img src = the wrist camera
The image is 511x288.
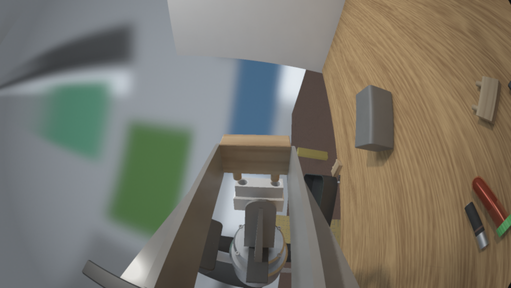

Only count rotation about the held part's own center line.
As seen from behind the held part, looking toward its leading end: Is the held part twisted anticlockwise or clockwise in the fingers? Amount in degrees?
0 degrees
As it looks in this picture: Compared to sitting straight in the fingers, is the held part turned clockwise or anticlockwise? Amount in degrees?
0 degrees
